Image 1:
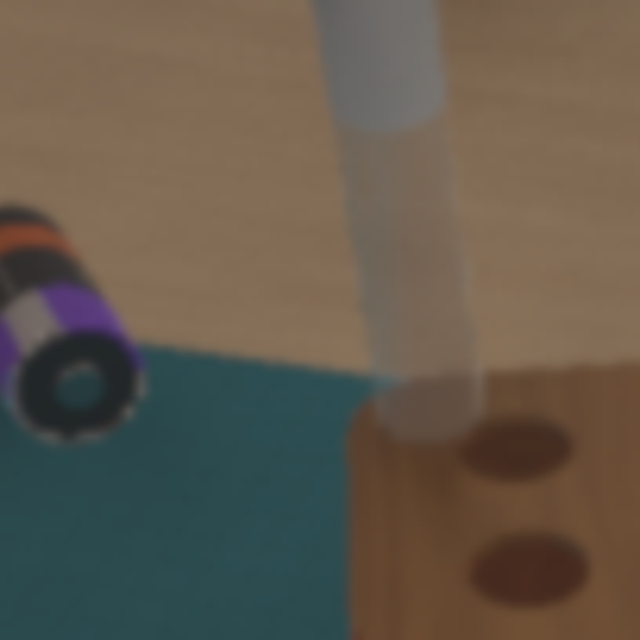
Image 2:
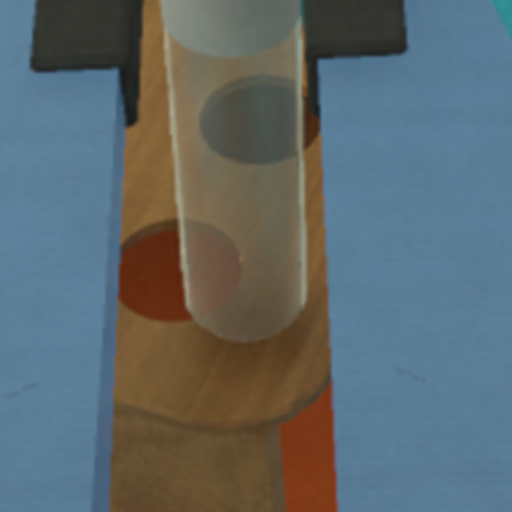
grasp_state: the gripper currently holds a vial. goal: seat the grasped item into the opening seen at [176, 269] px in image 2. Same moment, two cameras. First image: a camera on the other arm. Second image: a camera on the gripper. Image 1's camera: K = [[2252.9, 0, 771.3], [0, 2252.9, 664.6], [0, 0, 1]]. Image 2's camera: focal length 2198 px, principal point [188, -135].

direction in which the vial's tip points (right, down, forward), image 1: [0.01, 0.74, 0.67]

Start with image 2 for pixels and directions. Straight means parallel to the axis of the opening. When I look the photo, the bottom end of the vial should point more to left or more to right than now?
right
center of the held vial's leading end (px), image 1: [431, 415]
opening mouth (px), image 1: [516, 447]
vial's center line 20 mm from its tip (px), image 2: [238, 156]
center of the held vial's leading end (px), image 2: [245, 297]
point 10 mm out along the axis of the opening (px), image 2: [167, 202]
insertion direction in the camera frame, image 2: [0.08, 0.77, 0.64]

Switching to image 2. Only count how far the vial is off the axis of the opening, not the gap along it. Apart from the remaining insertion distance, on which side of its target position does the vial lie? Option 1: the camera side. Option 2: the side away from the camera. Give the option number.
1

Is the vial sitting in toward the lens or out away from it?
in
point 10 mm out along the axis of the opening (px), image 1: [511, 374]

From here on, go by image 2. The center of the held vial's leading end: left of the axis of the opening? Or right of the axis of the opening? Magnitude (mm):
6 mm right

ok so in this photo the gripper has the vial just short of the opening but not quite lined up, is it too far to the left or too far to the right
too far to the right
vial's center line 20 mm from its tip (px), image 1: [410, 262]
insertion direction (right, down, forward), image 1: [-0.02, 0.75, 0.66]
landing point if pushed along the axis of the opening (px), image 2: [247, 317]
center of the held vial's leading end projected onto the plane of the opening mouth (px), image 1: [434, 437]

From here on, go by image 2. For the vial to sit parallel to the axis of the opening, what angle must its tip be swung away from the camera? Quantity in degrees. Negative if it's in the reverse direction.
-1

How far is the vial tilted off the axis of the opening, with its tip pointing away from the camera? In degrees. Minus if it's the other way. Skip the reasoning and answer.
1
